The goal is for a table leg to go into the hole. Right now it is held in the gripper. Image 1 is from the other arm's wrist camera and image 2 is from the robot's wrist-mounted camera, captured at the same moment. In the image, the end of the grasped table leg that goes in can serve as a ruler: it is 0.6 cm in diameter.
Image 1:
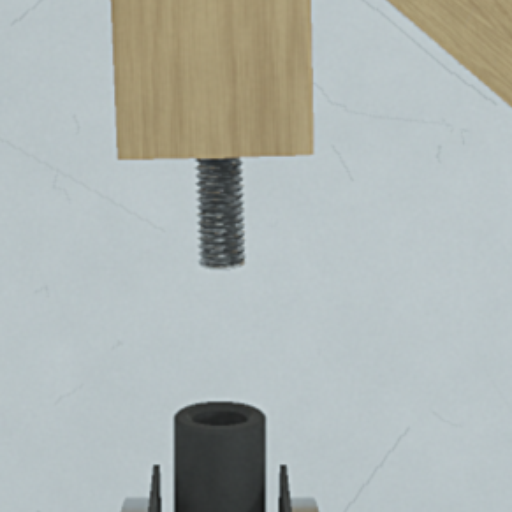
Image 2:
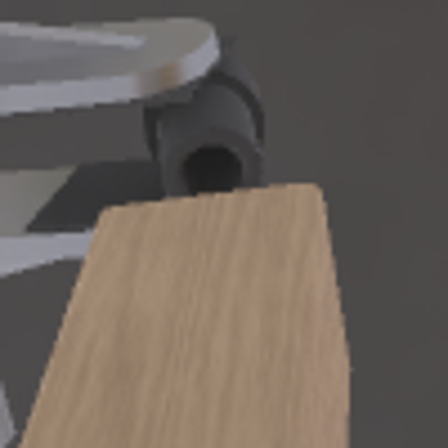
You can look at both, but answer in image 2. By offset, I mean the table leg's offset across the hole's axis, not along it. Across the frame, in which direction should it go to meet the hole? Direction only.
left
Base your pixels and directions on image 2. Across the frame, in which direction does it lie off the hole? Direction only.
right
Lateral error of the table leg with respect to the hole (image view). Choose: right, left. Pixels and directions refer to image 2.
Right
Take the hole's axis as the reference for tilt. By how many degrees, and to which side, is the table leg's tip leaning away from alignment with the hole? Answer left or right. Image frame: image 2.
8 degrees, right
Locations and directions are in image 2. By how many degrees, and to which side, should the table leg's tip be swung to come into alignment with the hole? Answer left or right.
8 degrees, left
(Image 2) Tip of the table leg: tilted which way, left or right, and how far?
8° to the right
